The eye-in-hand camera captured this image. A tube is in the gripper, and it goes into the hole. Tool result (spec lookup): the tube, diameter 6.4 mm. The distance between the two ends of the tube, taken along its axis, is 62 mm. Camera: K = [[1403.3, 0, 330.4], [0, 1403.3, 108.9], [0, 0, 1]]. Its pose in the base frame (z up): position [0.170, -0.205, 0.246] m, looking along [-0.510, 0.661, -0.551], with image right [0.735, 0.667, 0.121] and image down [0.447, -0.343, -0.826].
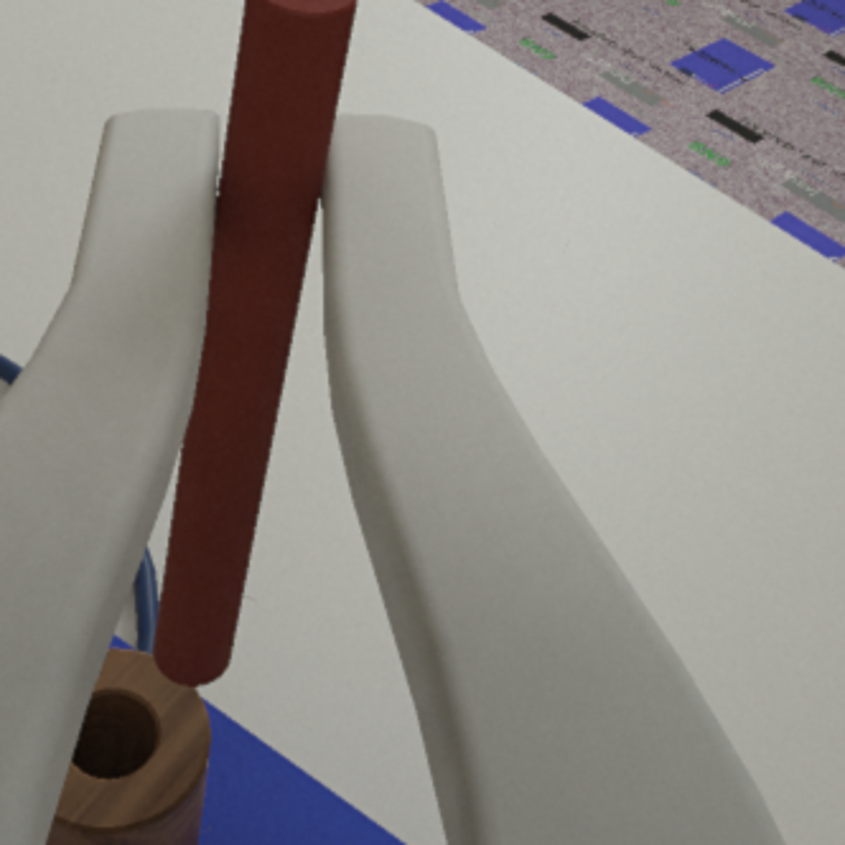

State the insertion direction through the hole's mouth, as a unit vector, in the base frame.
[0.00, 0.00, -1.00]
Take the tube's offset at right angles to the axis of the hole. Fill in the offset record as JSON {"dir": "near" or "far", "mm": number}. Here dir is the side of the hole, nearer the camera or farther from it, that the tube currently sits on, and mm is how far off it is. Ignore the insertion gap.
{"dir": "far", "mm": 0.9}
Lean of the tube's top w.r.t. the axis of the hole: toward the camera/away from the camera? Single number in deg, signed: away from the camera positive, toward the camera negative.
0
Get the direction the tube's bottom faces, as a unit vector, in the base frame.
[-0.03, -0.02, -1.00]
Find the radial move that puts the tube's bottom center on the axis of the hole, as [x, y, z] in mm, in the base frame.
[-3.8, -4.8, 0.0]
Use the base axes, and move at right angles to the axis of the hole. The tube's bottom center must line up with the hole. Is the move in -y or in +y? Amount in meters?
-y, 0.0048 m
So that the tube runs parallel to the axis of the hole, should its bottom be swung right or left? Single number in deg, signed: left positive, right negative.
-2
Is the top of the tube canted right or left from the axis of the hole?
Right
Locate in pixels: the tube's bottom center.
(192, 651)
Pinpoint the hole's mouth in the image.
(111, 733)
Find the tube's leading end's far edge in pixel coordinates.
(194, 617)
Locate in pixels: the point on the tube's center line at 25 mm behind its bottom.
(228, 437)
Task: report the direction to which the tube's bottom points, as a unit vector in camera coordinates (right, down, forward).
[-0.16, 0.82, 0.55]
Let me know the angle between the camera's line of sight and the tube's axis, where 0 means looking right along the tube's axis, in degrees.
35°
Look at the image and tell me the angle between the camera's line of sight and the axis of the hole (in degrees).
32°
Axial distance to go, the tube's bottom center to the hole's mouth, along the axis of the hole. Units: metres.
0.0105 m
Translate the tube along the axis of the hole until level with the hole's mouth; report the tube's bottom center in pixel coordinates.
(184, 726)
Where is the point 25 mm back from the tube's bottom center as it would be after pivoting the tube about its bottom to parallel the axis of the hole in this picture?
(215, 435)
